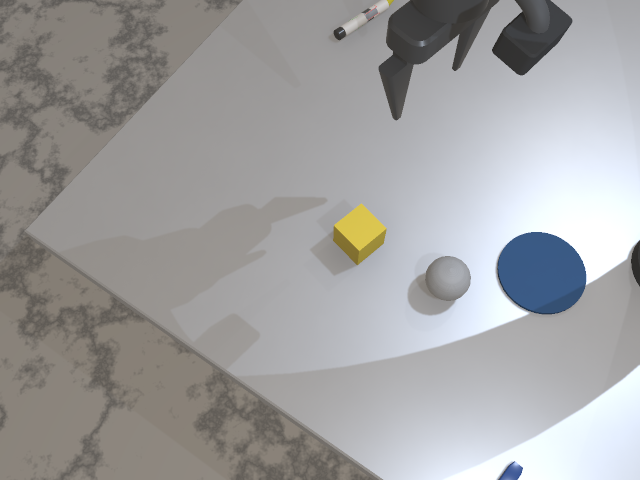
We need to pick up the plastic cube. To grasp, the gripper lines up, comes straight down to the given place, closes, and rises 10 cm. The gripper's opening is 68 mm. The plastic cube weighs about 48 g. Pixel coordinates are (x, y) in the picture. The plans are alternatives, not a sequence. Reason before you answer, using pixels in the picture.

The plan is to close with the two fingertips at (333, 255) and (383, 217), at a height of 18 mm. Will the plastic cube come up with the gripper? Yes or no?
Way in: clear.
The fingers overlap it by 20 mm from their tips.
Width at the pads: 36 mm
Once gripped, the pads press on it head-on.
Weight: about 48 g
Center of mass: (359, 234), 1 mm horizontally from the middle of where it's gripped
The pads can hold that.
Answer: Yes

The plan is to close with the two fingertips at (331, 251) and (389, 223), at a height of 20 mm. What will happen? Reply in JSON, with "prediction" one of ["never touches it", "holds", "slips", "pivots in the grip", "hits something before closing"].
Way in: clear.
The fingers overlap it by 18 mm from their tips.
Width at the pads: 38 mm
Once gripped, the pads press on it about 15° from head-on.
Weight: about 48 g
Center of mass: (359, 234), 4 mm horizontally from the middle of where it's gripped
The pads can hold that.
Answer: {"prediction": "holds"}

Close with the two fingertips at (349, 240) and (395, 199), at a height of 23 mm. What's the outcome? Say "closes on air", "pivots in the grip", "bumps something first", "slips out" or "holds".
Way in: a finger hits the plastic cube at (351, 236).
Answer: bumps something first
